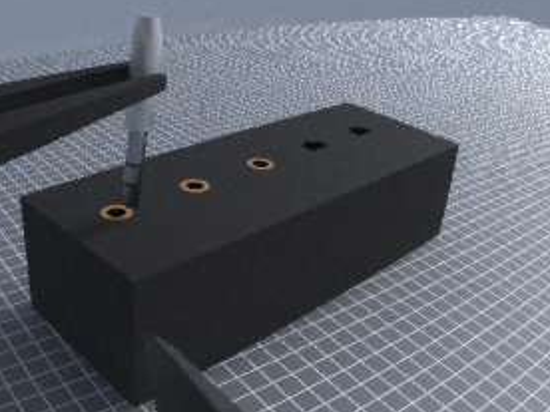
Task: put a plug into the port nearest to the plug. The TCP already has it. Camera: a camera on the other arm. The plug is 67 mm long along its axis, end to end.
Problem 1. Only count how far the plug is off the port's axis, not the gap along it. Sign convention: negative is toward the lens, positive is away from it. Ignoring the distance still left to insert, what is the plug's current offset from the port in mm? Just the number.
-2.8
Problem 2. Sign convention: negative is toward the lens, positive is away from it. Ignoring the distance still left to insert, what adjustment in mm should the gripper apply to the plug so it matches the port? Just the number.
2.8
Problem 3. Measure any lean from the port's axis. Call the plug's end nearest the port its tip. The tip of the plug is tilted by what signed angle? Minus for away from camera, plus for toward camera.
-3°
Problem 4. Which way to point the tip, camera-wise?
Toward the camera.
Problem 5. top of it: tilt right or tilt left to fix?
left
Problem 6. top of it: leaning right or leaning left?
right
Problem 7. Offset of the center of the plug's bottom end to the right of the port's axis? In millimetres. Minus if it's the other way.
4.8
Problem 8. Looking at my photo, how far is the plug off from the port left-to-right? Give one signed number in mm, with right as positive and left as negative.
+4.8 mm
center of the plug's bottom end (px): (130, 205)
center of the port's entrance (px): (116, 212)
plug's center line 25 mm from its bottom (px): (136, 140)
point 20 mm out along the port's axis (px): (115, 160)
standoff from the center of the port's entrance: 3.9 mm
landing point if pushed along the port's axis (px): (130, 215)
